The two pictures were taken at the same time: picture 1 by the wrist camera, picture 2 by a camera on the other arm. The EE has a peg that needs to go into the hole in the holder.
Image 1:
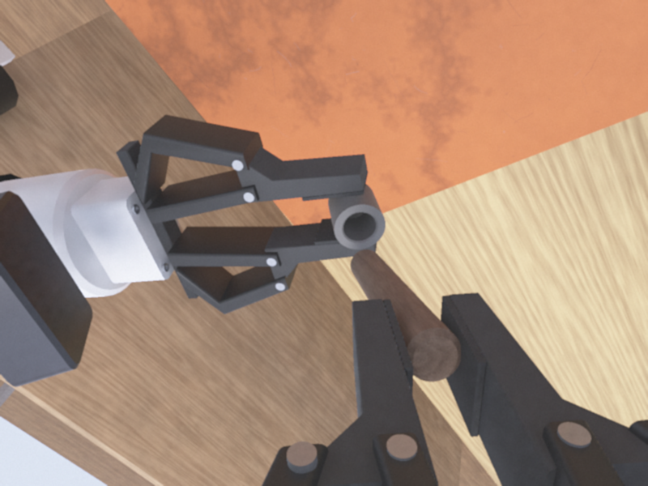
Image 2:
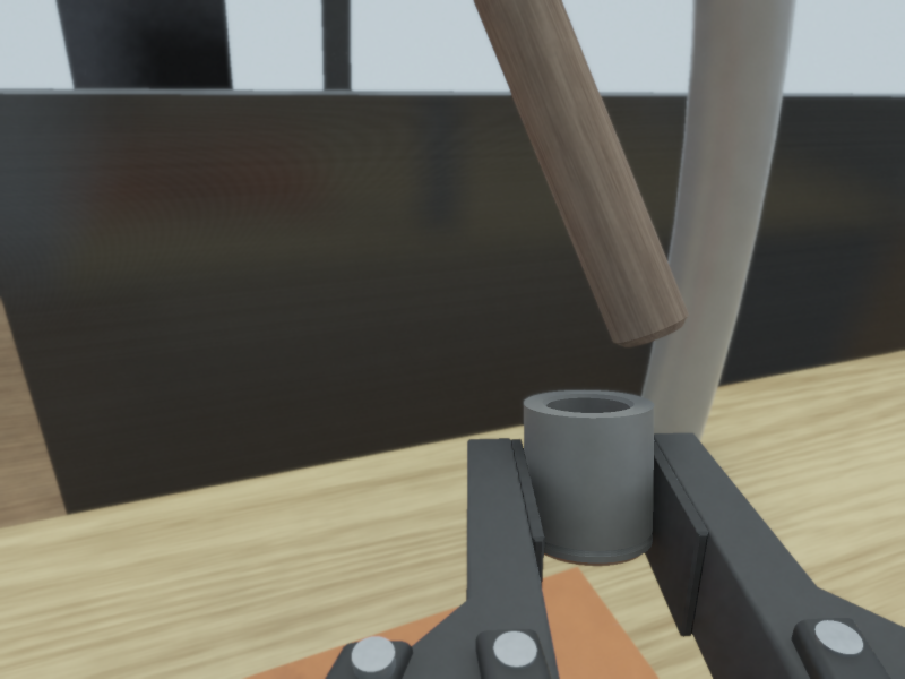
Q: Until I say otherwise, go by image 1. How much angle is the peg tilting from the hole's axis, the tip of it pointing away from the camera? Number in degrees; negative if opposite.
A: 21

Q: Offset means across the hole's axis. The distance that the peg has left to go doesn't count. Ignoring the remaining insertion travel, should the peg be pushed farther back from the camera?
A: No.

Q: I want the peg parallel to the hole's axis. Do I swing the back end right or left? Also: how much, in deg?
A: 6° left
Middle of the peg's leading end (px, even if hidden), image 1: [365, 264]
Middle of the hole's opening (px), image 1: [360, 227]
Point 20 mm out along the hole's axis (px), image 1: [369, 254]
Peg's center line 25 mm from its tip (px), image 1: [377, 280]
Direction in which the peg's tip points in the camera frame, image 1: [-0.08, -0.18, 0.98]
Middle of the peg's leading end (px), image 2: [653, 335]
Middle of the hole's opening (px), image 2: [587, 402]
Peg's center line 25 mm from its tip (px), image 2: [595, 192]
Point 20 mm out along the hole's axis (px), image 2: [587, 282]
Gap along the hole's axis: 11.2 mm
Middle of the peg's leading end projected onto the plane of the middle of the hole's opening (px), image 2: [652, 402]
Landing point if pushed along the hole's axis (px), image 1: [360, 248]
